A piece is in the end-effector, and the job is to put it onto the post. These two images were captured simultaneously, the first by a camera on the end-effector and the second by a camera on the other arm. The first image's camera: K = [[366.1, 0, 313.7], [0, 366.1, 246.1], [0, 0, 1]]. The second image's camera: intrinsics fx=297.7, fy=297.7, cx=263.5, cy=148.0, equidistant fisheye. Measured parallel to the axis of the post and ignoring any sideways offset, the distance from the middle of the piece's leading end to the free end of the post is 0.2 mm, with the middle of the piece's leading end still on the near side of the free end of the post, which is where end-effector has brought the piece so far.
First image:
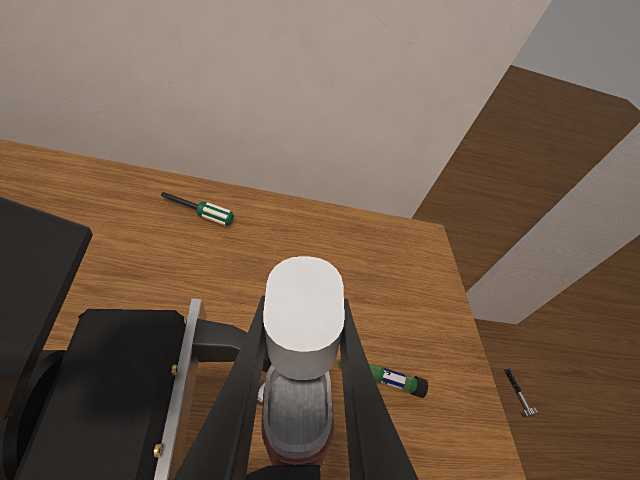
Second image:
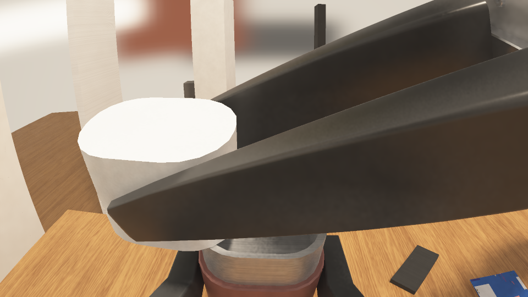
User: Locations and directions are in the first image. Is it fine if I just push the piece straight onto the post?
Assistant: No. Twist the piece 2.3° counterclockwise, as seen from its rear end. Shift the piece 2 mm left and 30 mm toward the camera. Then guide it straight on.
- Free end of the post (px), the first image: (298,398)
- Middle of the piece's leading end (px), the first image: (303,333)
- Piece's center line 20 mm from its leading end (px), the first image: (304,314)
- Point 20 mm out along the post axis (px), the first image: (298,383)
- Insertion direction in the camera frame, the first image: [-0.04, 0.62, 0.79]
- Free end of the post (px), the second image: (262,220)
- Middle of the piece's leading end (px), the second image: (173,209)
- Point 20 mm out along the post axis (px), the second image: (264,171)
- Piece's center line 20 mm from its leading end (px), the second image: (161,161)
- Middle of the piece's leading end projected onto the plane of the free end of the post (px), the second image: (173,209)
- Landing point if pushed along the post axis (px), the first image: (303,333)
